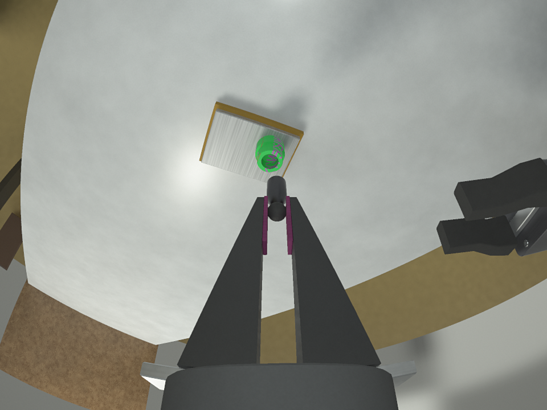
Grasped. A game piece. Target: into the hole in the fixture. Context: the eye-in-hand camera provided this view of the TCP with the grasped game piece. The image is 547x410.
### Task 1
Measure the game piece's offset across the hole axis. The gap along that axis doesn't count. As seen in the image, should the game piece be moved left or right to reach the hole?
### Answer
Left
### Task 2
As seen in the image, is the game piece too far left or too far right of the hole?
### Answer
Too far right
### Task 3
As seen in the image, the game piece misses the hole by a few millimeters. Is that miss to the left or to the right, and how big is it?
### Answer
To the right, 5 mm
